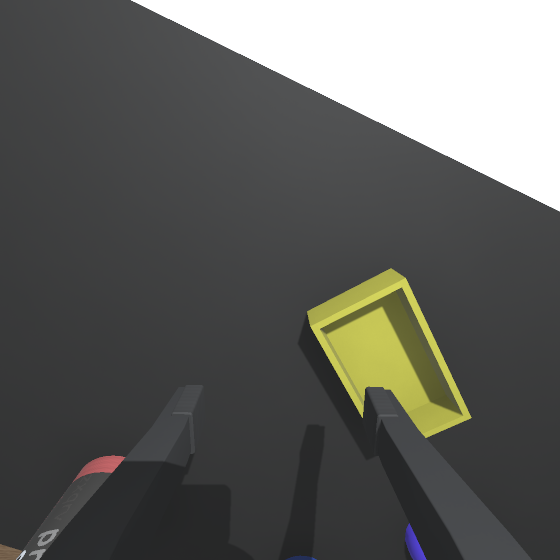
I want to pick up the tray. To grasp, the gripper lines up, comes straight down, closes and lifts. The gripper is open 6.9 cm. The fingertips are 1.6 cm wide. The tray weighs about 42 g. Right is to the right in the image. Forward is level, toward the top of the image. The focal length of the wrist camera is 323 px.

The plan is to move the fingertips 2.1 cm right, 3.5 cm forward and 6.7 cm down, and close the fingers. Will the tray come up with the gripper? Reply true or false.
false

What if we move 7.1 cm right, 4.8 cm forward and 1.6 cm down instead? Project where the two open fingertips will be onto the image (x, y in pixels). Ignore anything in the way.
(366, 287) and (521, 289)

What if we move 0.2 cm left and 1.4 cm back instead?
(201, 430) and (356, 432)
